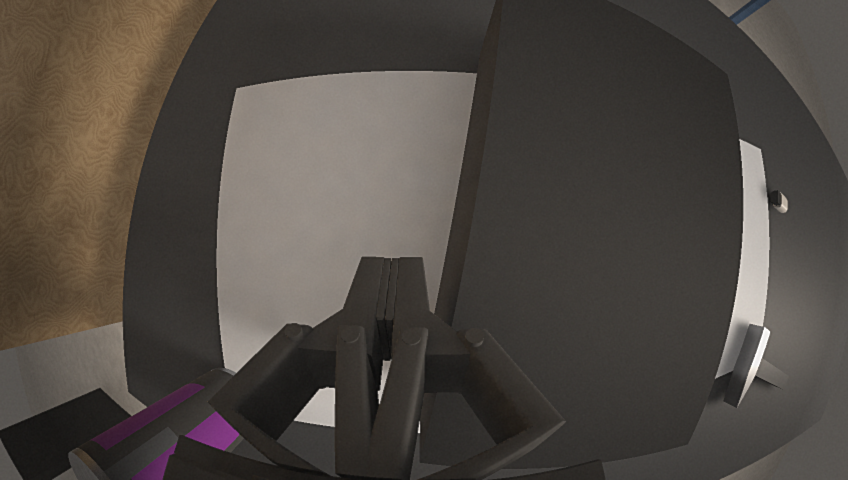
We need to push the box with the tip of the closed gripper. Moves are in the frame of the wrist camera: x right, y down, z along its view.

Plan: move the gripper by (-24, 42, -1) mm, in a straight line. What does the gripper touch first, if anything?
Nothing
